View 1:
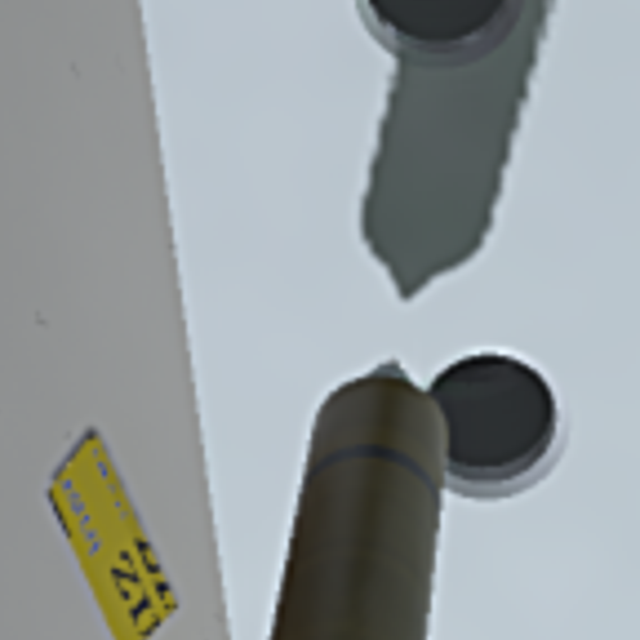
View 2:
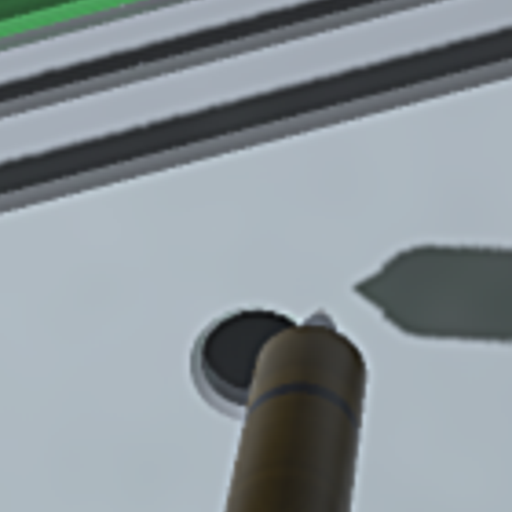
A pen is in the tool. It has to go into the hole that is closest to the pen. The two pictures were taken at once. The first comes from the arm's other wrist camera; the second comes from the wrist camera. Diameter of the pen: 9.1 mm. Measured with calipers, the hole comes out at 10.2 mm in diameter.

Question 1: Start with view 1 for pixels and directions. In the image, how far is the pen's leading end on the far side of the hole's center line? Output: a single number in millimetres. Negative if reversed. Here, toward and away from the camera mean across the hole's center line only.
-8
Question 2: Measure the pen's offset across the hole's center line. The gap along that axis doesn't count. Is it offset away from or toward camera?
Toward
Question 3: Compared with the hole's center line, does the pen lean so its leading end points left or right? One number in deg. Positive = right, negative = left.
6
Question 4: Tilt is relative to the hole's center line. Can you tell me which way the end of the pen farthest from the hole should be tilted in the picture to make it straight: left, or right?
Right
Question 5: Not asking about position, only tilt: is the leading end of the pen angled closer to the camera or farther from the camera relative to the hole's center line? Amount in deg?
3° closer
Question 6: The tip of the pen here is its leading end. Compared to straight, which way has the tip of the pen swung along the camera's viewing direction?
Toward the camera
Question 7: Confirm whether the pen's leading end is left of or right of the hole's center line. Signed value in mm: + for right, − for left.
-6
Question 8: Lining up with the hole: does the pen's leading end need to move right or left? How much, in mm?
6 mm right
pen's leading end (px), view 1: (391, 362)
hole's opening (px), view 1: (488, 423)
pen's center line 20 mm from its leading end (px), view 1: (371, 491)
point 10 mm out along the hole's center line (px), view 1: (497, 476)
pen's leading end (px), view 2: (321, 313)
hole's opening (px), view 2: (257, 364)
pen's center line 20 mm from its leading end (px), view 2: (303, 420)
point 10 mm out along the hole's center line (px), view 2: (256, 424)
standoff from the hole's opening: 6 mm
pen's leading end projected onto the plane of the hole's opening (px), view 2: (321, 282)
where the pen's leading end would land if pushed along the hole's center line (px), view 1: (389, 335)
